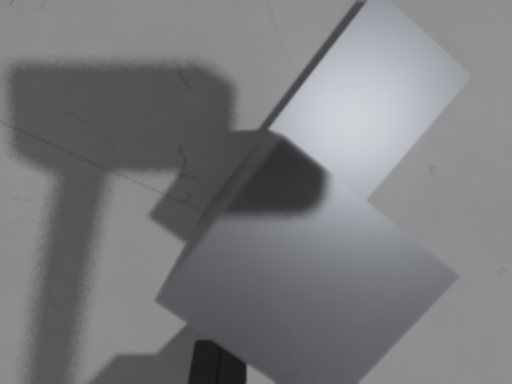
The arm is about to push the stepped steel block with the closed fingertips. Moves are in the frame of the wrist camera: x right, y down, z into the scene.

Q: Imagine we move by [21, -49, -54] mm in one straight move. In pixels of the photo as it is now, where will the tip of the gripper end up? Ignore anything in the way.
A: [322, 204]

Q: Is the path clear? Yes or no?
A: No
